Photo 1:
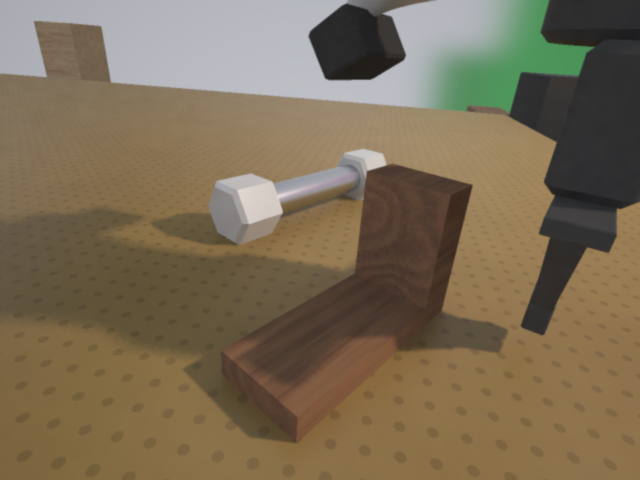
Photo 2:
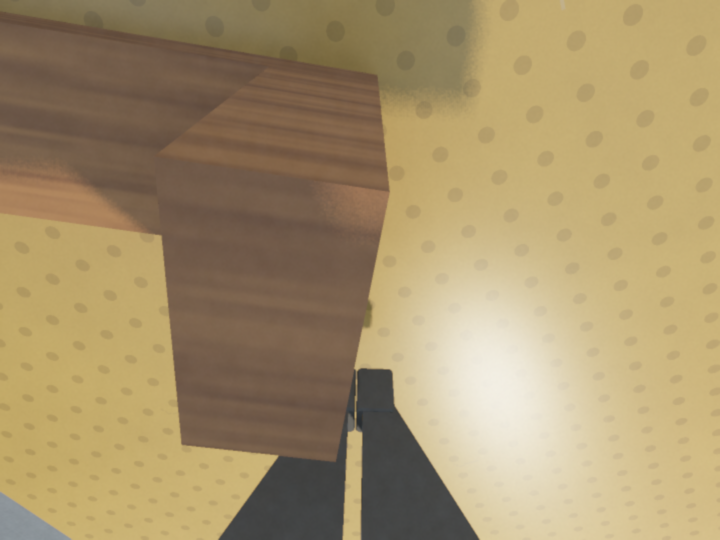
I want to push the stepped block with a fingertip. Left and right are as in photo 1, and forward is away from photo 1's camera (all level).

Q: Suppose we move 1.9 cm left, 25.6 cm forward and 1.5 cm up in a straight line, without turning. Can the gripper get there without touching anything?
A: Yes.
